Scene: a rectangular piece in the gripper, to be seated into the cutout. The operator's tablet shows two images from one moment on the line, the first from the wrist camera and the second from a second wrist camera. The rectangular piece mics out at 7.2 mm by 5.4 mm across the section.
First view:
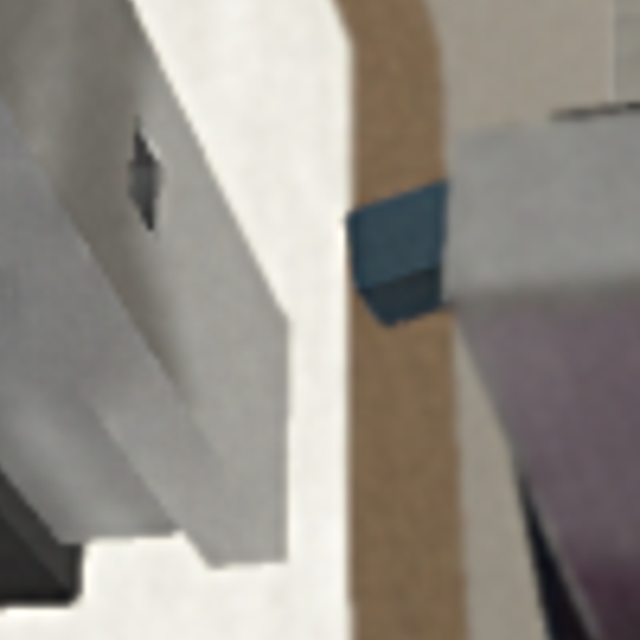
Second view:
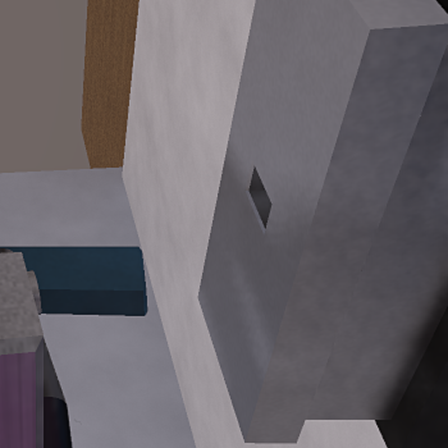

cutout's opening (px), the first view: [147, 178]
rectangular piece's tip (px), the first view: [359, 272]
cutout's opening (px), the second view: [257, 197]
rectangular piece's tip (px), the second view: [144, 280]
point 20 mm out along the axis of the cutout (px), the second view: [108, 203]
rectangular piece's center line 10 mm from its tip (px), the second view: [66, 280]
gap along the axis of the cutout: 18 mm
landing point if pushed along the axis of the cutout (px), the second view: [289, 277]
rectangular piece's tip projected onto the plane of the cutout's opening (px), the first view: [129, 301]

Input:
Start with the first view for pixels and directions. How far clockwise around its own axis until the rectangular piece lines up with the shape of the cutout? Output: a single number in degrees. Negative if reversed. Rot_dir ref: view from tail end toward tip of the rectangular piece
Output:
+1.4

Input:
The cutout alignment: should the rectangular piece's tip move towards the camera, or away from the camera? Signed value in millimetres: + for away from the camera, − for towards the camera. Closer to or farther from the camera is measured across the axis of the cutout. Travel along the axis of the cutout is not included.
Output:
+9

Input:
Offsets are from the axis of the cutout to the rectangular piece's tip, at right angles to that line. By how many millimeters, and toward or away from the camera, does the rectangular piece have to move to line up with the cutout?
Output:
9 mm away from the camera.

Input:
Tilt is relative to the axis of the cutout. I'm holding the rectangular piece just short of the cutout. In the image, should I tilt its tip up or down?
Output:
Up

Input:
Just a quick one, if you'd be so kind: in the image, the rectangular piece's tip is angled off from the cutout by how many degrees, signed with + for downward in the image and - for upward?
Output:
+9.5°

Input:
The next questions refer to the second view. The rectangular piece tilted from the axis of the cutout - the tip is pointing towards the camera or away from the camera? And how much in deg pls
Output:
towards, 9.3 degrees
